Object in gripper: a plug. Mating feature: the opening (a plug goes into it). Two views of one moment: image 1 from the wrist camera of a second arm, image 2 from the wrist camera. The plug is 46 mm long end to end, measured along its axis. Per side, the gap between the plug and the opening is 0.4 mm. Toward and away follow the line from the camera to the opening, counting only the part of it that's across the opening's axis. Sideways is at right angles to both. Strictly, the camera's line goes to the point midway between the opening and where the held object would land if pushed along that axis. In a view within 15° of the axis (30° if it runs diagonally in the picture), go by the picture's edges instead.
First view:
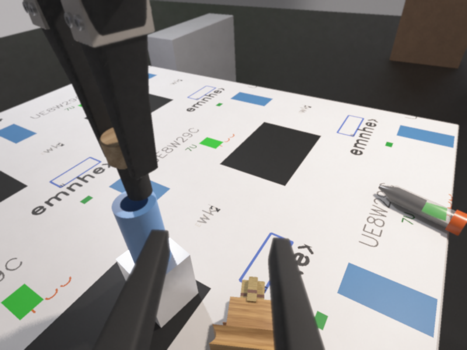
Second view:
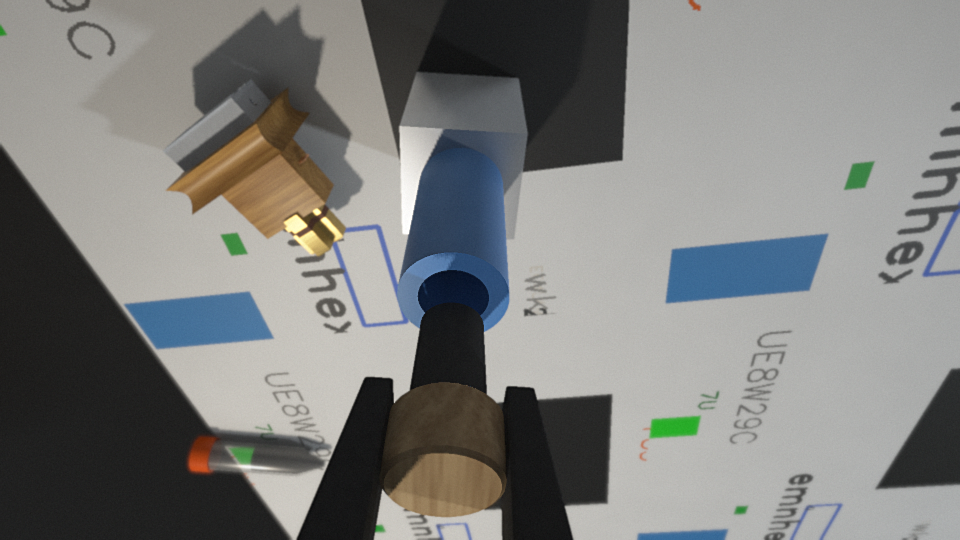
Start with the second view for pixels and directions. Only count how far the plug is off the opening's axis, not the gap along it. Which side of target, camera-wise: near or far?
Far.

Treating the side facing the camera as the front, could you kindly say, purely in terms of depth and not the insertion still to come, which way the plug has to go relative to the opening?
Toward the front
